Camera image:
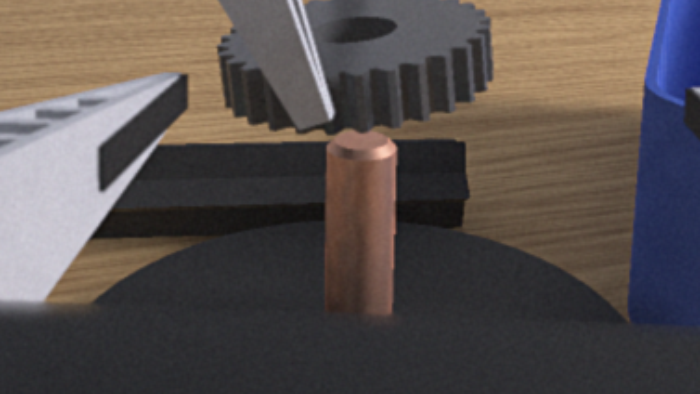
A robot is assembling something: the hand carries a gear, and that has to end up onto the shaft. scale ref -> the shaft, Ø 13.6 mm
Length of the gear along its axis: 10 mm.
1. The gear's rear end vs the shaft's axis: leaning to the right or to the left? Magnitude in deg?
6° left

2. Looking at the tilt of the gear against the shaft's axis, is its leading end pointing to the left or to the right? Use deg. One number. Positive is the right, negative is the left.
6
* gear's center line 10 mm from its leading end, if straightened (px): [360, 29]
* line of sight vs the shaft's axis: 69°
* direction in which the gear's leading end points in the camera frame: [0.08, 0.97, 0.24]

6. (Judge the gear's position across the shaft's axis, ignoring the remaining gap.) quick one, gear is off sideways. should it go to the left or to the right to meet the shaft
to the right

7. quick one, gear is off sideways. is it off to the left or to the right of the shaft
to the left

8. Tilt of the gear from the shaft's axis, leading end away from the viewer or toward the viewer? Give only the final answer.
away
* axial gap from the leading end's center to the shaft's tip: 13.7 mm
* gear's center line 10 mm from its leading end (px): [354, 29]
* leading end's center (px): [359, 81]

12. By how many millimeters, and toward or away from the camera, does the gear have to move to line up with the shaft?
5.5 mm away from the camera.

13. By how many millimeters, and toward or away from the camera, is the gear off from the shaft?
5.5 mm toward the camera.
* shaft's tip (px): [361, 139]
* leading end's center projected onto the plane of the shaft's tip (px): [358, 150]
